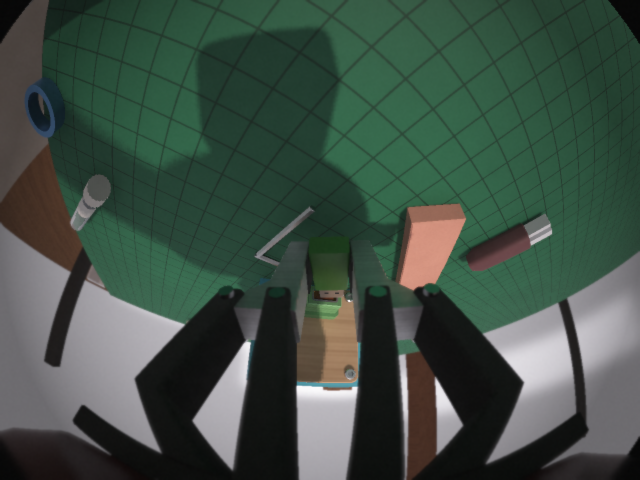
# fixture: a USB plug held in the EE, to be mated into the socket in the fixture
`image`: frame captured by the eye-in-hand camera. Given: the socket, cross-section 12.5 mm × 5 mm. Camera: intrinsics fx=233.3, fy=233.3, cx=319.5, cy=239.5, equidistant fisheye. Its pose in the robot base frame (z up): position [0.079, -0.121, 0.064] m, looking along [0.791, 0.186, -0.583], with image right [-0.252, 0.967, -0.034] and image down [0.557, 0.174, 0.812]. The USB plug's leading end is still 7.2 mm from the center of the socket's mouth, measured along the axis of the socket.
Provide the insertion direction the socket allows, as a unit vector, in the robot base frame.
[1.00, 0.05, 0.00]
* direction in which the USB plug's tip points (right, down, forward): [0.07, 0.59, 0.80]
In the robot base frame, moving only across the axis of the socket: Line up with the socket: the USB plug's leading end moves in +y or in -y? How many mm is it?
-y, 2.0 mm
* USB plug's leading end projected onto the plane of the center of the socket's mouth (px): (328, 298)
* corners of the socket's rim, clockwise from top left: (314, 290), (336, 292), (336, 301), (313, 298)
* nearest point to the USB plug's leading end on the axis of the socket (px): (328, 290)
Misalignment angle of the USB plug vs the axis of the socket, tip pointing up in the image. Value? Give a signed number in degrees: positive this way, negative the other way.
-1
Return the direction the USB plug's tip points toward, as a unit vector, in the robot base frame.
[0.95, 0.32, 0.01]
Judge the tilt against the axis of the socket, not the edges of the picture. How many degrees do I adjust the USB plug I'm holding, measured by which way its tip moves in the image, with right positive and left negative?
-16°
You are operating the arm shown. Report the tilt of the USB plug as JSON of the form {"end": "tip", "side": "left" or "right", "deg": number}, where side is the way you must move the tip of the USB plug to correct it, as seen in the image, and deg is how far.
{"end": "tip", "side": "left", "deg": 16}
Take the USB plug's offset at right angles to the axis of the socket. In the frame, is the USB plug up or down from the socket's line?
It's down from the line in the frame.
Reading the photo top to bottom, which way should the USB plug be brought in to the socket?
Toward the top
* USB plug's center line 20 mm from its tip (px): (330, 275)
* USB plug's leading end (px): (332, 293)
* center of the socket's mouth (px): (325, 295)
